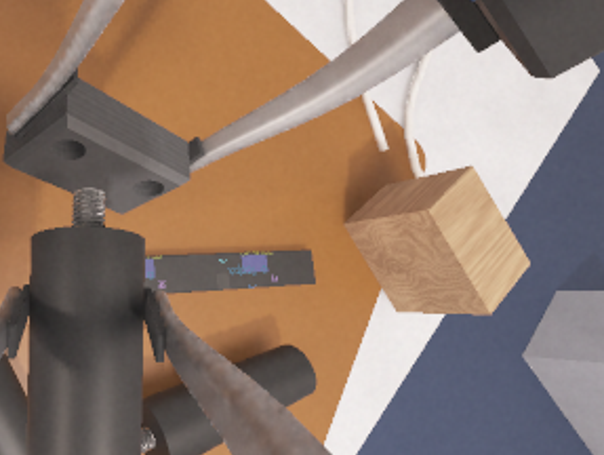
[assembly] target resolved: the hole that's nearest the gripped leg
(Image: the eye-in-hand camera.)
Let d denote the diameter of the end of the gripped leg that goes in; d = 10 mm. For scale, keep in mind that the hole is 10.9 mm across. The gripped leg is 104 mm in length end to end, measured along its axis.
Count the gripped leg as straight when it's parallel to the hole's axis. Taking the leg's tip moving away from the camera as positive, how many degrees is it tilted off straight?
-11°

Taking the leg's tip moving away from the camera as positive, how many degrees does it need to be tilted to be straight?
11°

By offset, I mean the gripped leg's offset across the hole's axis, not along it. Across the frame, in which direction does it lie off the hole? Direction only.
right

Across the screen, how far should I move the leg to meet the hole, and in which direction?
6.7 mm to the left

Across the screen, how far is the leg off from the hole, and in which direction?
6.7 mm to the right
